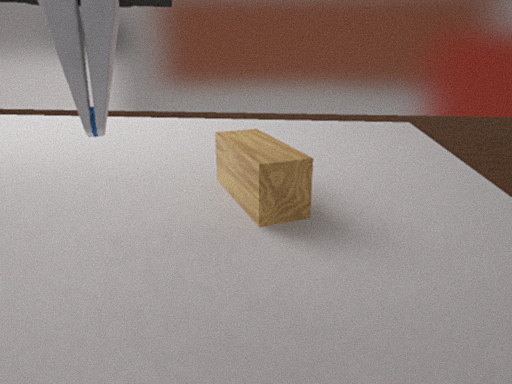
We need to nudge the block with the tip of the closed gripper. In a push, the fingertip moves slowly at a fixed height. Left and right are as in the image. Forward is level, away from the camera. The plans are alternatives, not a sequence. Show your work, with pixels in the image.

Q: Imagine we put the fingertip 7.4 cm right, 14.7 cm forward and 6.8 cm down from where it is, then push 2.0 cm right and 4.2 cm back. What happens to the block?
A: Center of mass: (257, 170)
Path: (225, 166) to (242, 178)
The line of the push goes through the center of mass.
That leaves almost no lever to turn it.
Answer: It slides along with almost no turn.

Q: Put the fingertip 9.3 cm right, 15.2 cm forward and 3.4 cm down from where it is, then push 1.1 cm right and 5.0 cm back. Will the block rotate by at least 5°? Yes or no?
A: Center of mass: (257, 170)
Path: (242, 134) to (252, 146)
Looking along the push, its line passes 0.1 cm left of the center of mass.
That leaves almost no lever to turn it.
Answer: No
